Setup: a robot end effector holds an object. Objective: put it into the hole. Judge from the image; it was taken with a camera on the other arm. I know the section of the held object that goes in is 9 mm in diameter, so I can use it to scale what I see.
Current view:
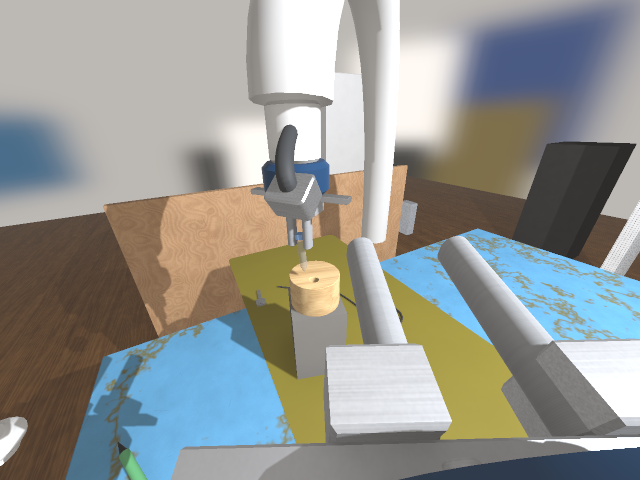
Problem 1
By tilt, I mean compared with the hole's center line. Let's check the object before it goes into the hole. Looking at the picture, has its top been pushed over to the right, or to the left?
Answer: Left
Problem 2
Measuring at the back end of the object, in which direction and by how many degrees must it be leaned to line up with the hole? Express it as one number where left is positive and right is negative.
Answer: -4°
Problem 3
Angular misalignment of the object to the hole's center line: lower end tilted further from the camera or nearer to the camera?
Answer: nearer
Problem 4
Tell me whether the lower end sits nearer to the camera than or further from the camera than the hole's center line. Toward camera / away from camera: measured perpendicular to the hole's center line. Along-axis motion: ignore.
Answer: further
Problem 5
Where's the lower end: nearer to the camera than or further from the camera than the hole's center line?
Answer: further
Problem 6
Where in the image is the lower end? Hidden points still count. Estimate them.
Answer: (304, 271)
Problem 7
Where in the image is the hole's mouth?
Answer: (313, 279)
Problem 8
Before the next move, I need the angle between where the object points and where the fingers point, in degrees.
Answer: 6 degrees
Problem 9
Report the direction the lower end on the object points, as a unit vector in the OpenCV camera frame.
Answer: [0.10, 0.92, 0.37]
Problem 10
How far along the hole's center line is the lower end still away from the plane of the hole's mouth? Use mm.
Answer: 8.5 mm
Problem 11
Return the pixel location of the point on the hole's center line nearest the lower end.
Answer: (313, 273)
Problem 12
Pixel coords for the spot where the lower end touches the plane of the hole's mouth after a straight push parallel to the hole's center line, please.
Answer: (304, 276)
